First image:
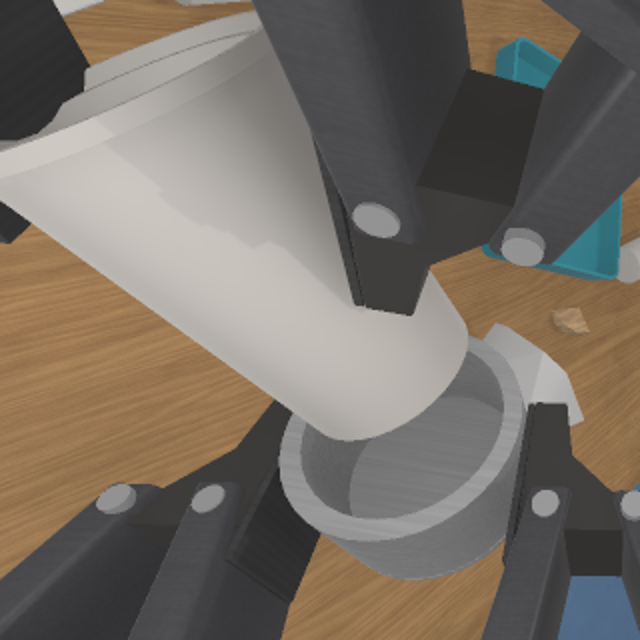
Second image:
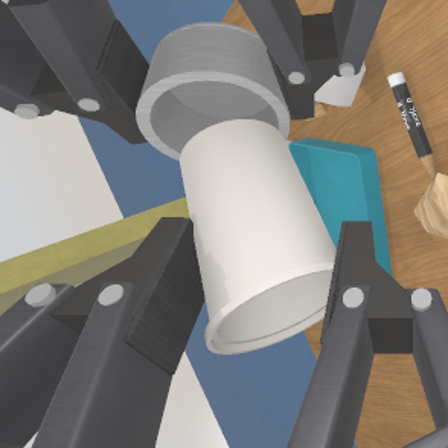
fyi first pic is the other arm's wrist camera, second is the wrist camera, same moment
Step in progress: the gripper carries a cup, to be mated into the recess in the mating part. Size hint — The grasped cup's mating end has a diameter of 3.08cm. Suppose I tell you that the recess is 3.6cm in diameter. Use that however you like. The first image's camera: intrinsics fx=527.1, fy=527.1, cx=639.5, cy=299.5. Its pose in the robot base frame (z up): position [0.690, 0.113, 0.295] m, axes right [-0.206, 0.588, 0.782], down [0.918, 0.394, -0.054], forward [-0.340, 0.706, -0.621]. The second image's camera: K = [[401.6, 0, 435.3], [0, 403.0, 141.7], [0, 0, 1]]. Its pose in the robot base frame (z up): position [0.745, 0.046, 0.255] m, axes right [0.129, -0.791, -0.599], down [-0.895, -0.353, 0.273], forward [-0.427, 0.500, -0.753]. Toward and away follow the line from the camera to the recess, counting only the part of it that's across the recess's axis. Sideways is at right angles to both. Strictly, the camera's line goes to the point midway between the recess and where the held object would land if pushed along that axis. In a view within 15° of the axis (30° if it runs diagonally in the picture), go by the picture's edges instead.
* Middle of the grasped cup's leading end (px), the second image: (235, 154)
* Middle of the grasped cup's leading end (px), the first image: (390, 366)
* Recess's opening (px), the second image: (218, 125)
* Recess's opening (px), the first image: (405, 420)
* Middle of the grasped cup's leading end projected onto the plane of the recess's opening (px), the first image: (401, 384)
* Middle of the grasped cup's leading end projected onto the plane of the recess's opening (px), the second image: (236, 139)
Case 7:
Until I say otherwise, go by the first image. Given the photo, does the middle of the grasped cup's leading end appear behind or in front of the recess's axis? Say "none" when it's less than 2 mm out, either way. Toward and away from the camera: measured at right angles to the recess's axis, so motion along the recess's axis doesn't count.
Behind
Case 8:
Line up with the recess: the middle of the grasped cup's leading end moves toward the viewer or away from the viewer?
Toward
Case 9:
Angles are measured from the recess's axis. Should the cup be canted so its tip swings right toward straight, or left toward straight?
Left
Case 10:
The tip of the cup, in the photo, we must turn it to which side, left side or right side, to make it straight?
left
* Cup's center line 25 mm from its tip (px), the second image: (256, 216)
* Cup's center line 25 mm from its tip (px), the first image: (298, 269)
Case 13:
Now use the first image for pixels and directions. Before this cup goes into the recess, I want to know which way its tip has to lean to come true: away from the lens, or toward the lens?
Away from the lens
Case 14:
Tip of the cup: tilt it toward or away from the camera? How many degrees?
Away, 13°
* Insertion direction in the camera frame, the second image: [-0.25, -0.73, 0.64]
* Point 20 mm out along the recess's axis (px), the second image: (211, 174)
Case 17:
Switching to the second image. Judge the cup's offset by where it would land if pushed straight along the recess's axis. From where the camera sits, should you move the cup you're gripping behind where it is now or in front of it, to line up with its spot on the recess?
In front
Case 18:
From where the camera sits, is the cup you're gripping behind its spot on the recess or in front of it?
Behind
